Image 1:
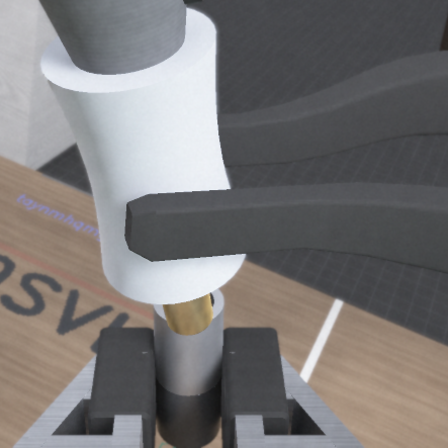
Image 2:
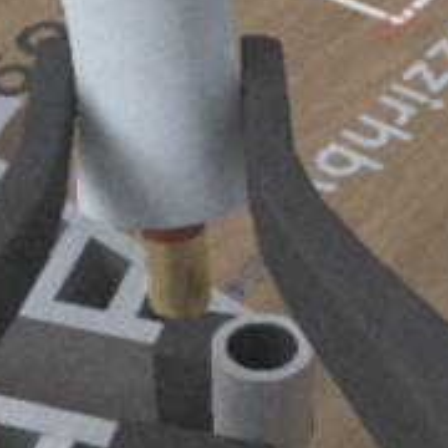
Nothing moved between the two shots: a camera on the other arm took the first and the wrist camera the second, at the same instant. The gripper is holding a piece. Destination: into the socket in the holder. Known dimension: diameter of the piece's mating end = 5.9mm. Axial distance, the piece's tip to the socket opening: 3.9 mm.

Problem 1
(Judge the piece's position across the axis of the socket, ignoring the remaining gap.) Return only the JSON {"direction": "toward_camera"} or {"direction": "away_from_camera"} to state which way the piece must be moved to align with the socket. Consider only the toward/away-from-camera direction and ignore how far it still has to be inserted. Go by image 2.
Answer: {"direction": "toward_camera"}

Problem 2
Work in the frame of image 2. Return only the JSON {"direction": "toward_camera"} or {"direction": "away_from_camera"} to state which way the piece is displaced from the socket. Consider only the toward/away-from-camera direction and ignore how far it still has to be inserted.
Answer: {"direction": "away_from_camera"}

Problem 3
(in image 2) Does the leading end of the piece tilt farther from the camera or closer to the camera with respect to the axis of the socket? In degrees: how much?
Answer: Closer, 10°

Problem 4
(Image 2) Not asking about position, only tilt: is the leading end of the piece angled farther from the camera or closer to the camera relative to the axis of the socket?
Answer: Closer
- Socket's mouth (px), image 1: [188, 300]
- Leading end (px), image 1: [190, 317]
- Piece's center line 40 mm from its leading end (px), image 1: [125, 32]
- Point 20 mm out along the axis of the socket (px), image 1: [188, 175]
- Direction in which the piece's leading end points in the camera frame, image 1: [0.15, 0.81, 0.57]
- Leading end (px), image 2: [181, 302]
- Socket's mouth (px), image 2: [261, 345]
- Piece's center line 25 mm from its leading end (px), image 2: [153, 52]
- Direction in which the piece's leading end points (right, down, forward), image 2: [0.10, 0.94, 0.33]
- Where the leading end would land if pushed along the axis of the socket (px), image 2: [183, 334]
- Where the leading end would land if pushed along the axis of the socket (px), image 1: [190, 341]
